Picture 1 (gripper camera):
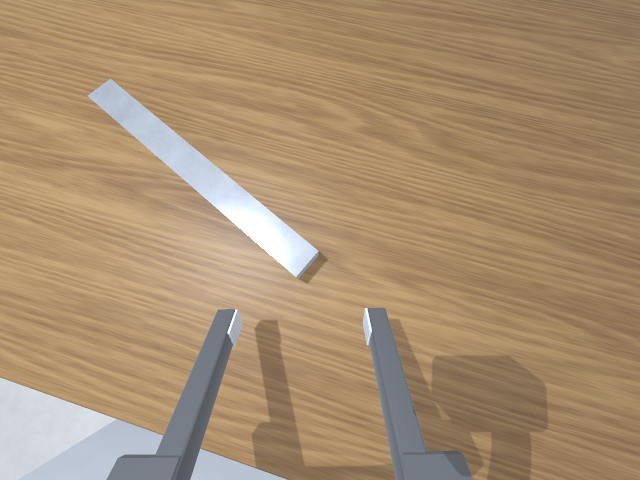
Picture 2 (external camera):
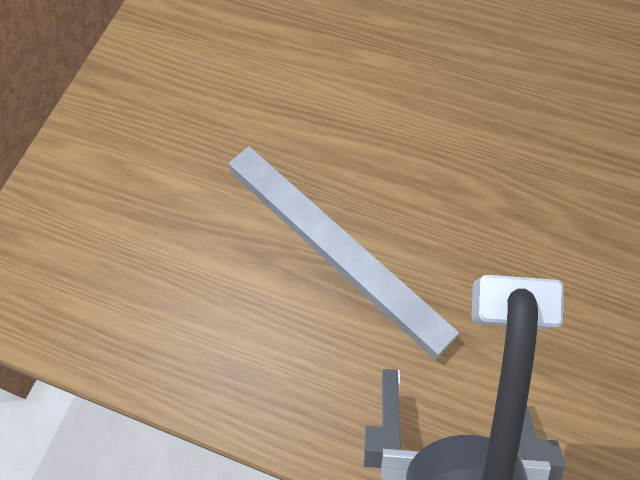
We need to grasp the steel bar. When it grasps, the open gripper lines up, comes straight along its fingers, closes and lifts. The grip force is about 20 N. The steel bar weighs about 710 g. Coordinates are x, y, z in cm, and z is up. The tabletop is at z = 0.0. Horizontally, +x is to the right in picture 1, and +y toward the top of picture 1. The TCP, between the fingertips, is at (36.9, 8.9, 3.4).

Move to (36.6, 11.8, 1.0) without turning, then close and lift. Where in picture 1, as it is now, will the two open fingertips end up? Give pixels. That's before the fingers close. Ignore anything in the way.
(251, 269) and (351, 268)

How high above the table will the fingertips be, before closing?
1.0 cm

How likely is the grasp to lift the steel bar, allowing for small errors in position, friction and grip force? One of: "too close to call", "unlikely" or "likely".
unlikely
